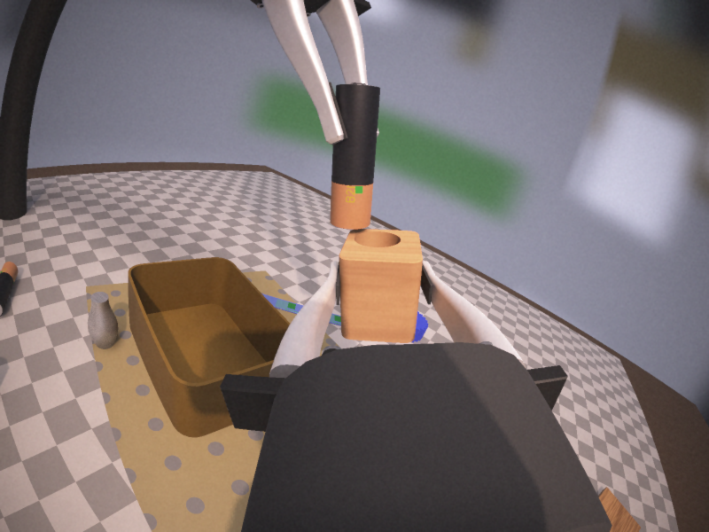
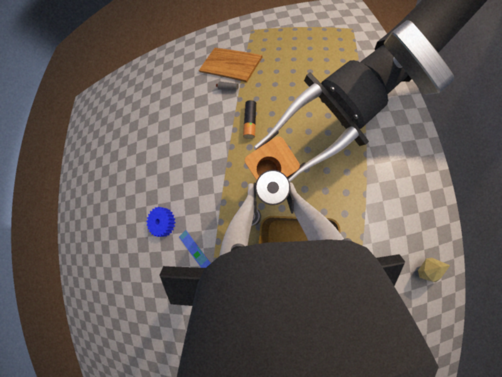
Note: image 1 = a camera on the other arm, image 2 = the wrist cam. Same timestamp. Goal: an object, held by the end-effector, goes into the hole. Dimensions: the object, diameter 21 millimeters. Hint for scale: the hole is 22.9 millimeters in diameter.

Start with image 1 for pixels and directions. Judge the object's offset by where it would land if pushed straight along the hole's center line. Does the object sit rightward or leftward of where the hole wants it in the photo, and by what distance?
Leftward, 14 mm
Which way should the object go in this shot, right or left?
It should go right.
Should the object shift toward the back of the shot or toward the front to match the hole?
Toward the front
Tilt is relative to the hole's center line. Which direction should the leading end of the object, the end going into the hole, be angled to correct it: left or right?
right
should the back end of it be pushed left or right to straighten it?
left
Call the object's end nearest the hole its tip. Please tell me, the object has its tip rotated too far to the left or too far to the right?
Too far to the left.
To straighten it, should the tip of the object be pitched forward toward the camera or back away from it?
The tip should be pitched forward toward the camera.
